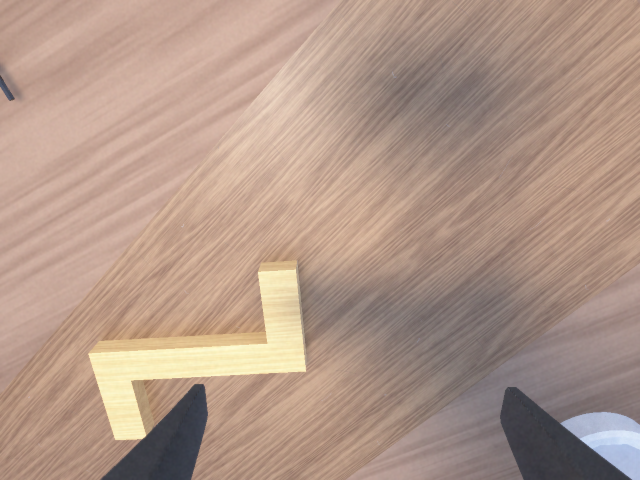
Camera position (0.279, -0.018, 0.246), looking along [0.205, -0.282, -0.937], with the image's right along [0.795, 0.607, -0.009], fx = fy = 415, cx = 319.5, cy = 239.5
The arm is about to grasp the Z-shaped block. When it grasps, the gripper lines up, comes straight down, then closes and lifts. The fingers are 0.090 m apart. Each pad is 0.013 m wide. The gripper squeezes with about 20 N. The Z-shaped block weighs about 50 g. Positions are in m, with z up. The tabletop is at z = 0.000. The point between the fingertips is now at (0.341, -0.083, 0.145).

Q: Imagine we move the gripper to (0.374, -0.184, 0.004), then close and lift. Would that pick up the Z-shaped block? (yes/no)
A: no

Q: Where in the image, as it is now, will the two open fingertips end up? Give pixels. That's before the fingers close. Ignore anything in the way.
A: (222, 371) and (350, 372)

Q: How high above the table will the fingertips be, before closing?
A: 0.004 m
